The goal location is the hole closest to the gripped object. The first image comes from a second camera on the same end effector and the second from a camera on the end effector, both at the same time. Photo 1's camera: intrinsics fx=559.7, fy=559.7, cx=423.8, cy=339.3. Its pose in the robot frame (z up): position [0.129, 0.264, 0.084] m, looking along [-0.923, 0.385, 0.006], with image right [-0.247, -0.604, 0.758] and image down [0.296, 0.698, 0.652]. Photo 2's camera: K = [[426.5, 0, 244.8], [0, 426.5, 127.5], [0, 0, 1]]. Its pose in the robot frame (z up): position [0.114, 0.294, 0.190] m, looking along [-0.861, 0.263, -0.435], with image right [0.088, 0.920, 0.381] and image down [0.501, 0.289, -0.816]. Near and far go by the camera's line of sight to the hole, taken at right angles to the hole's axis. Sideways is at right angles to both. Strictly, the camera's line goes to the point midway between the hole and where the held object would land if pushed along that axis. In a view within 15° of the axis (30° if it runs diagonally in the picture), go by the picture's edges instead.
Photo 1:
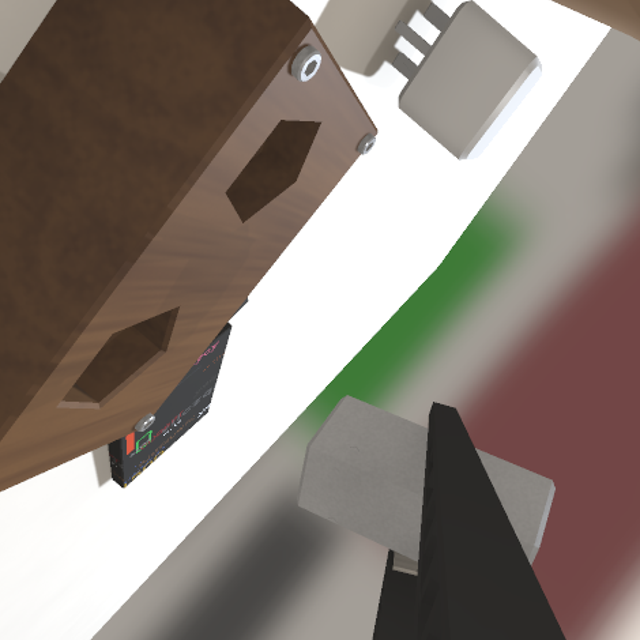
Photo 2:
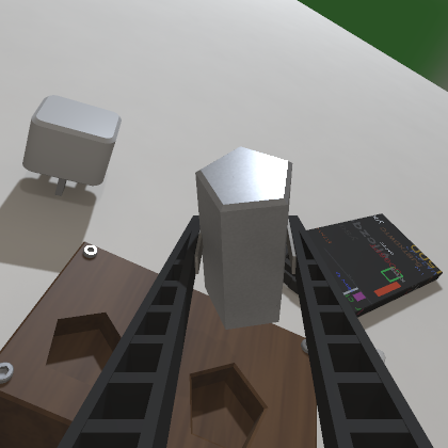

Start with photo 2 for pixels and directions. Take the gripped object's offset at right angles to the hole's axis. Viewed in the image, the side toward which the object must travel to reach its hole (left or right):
Right
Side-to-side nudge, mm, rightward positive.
13.8 mm
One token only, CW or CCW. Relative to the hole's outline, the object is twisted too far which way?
CCW
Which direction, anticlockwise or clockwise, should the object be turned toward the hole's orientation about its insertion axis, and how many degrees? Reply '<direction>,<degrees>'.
clockwise,20
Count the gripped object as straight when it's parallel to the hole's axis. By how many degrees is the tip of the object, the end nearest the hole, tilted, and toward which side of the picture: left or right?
17° to the right
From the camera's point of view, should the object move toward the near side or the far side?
Toward the near side.
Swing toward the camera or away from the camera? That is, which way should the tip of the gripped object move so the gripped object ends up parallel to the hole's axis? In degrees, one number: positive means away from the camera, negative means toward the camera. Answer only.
-16
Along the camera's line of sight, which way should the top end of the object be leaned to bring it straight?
Away from the camera
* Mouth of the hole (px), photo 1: (125, 361)
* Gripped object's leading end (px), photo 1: (324, 448)
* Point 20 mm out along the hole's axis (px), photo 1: (192, 418)
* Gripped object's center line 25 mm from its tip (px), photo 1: (421, 491)
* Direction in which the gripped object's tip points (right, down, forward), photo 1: [-0.92, -0.35, 0.20]
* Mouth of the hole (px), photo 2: (226, 404)
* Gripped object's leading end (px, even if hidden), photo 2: (246, 295)
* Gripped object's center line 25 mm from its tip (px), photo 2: (246, 244)
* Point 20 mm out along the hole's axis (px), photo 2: (247, 373)
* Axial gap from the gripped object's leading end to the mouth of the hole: 46.9 mm
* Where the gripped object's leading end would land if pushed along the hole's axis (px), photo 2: (199, 375)
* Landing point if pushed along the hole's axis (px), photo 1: (172, 318)
